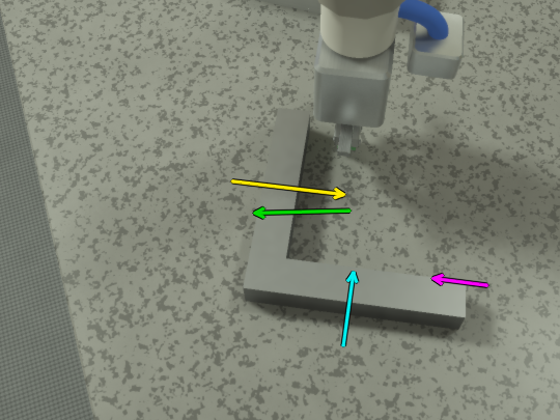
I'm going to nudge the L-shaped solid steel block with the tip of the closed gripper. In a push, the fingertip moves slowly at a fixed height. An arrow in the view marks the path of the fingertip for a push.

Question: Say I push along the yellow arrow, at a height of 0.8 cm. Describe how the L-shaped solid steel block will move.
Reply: It slides, and turns clockwise by about 25° (seen from above).
